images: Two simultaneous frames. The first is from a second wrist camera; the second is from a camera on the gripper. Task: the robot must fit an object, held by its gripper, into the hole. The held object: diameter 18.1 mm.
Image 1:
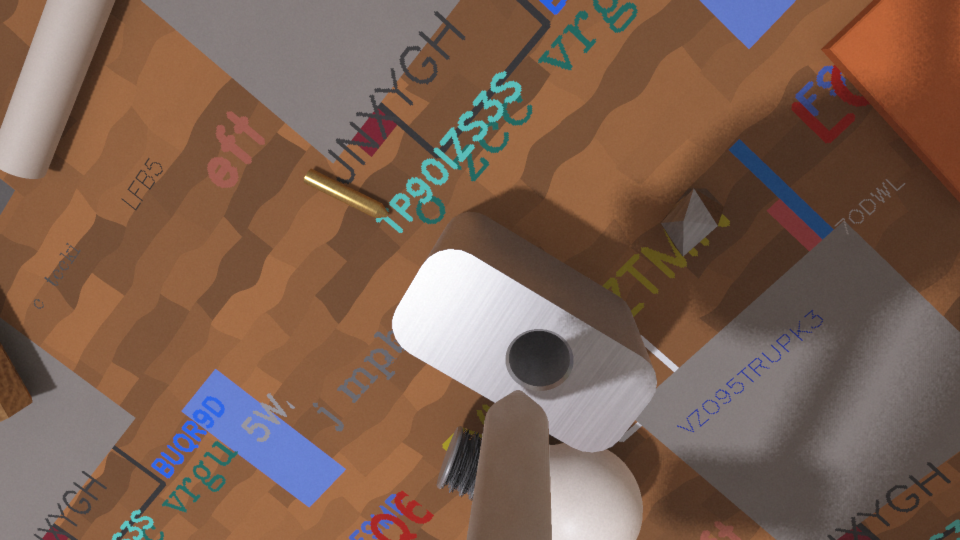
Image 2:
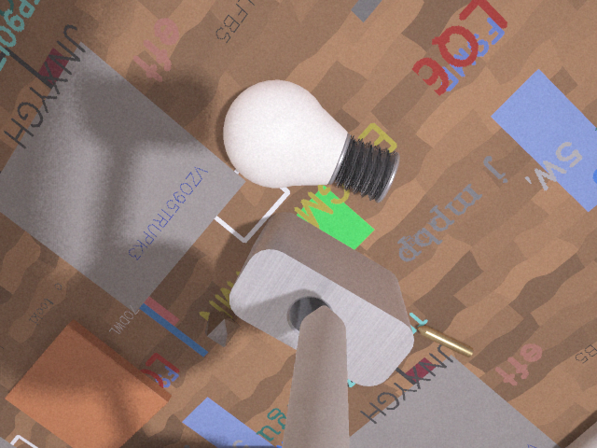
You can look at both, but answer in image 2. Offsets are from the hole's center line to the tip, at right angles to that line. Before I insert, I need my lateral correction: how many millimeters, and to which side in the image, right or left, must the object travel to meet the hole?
6 mm, left

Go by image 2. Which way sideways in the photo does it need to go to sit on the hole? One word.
left

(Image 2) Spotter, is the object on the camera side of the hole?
Yes
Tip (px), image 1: (518, 396)
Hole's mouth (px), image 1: (539, 360)
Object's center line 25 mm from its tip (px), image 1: (515, 442)
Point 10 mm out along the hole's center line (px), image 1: (539, 374)
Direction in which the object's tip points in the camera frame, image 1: [0.09, -0.30, 0.95]
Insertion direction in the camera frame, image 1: [0.09, -0.30, 0.95]
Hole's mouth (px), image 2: (310, 317)
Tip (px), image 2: (324, 310)
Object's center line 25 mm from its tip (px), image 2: (322, 343)
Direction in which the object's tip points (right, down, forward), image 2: [0.09, -0.33, 0.94]
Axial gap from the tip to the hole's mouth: 8 mm
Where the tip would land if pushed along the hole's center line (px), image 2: (324, 300)
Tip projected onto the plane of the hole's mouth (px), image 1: (518, 383)
